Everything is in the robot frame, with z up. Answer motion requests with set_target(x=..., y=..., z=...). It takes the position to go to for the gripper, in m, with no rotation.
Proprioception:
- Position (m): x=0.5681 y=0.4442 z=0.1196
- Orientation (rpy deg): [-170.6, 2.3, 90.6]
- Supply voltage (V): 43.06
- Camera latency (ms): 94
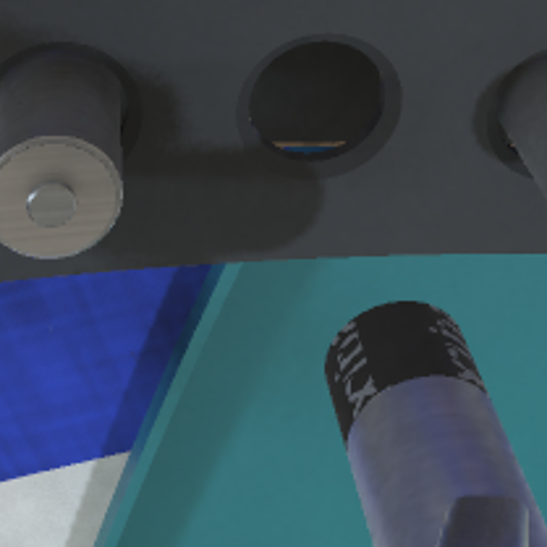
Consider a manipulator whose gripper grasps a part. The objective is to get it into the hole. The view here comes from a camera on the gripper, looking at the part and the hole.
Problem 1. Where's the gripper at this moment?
x=0.5681 y=0.4442 z=0.1196
